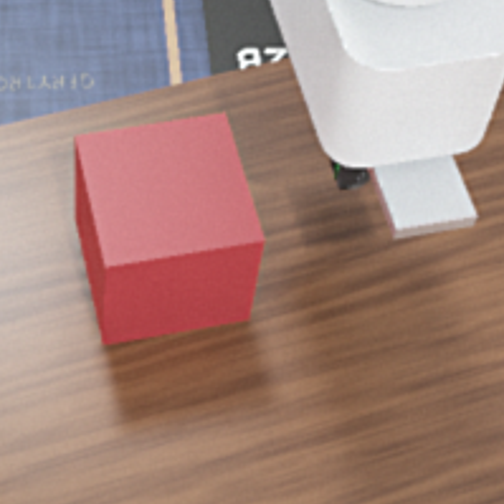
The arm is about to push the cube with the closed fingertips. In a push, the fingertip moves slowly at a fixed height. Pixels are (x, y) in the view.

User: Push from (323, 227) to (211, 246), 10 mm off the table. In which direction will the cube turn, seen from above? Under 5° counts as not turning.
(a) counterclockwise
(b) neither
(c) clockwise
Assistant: b

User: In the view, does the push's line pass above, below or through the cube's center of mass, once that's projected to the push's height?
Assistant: Through it

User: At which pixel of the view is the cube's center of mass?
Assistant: (163, 229)

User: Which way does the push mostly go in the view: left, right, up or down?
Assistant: left
